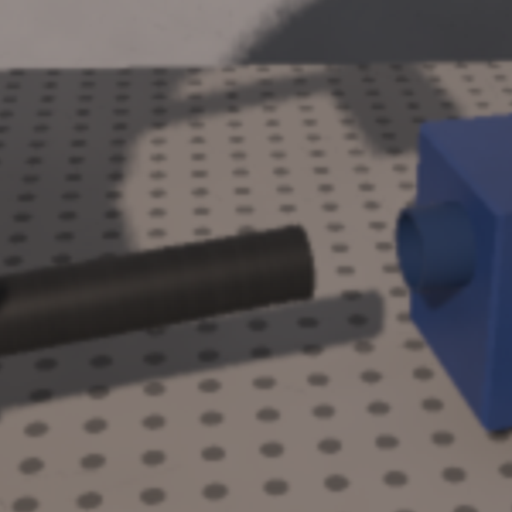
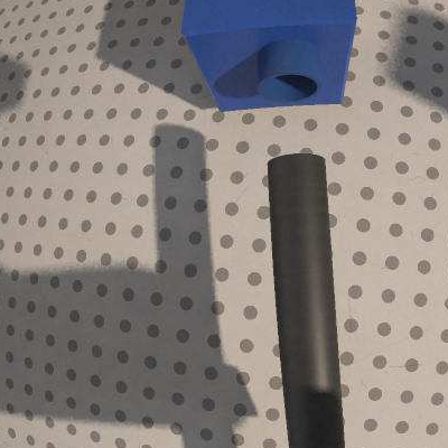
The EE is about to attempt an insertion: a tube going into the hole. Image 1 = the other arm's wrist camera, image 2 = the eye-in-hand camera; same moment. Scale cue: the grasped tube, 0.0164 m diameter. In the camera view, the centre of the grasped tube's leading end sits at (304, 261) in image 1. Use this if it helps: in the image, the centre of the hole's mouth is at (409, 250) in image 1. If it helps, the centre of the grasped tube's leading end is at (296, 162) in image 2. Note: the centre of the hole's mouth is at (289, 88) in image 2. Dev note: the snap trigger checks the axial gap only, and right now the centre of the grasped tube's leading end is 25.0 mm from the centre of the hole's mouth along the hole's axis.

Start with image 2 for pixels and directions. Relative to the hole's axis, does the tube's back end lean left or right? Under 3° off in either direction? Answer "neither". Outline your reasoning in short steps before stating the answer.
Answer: Tip at (296, 162)
50 mm back along its center line: (308, 340)
If it were straight, that would be at (306, 341)
The difference has a component of 2.1 px right
At about 3.65 px/mm, that's 2.1 / 3.65 = 0.6 mm
Its back end leans asin(0.6 / 50) = 1° that way, so its tip points left
Answer: neither
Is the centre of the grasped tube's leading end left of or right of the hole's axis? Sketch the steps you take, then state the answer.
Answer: Tip at (296, 162), hole at (289, 88)
Gap along the axis ≈ 25.0 mm
Pushed straight in, it lands at (293, 85)
Its miss has a component of 3.7 px right
Scale that way ≈ 3.32 px/mm
Offset = 3.7 / 3.32 = 1.1 mm
Answer: Right
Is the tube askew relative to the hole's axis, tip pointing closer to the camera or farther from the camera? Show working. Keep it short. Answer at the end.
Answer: If it were straight, the tube would be seen about 71° from end-on
It's seen about 73° from end-on
Its back end leans 73 - 71 = 2° farther from the camera, so its tip points closer to the camera
Answer: Closer
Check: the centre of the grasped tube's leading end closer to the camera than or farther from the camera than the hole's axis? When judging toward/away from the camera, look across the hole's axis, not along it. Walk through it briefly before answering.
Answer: Image 2: tip at (296, 162), hole at (289, 88)
Image 1: tip at (304, 261), hole at (409, 250)
Let g be the gap along the axis, d the offset away from image 2's camera, and s the offset to the right in image 2
s ≈ 1.1 mm
In image 2 it looks 21.0 mm out along the axis: 0.87 g + 0.49 d = 21.0
In image 1 it looks -0.7 mm across the axis (down is positive): 0.85 d + 0.53 s = -0.7
Solving: g = 25.0 mm, d = -1.5 mm
Answer: Closer
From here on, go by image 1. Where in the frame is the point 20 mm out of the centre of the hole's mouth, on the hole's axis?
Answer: (324, 261)
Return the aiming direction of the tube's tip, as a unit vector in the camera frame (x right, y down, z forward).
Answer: [0.93, -0.12, 0.35]
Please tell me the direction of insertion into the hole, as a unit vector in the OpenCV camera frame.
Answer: [0.93, -0.08, 0.35]
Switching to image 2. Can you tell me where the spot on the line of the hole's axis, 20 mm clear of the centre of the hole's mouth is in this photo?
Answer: (291, 148)
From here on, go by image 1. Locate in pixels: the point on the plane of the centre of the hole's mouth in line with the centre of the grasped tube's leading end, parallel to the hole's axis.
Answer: (411, 246)
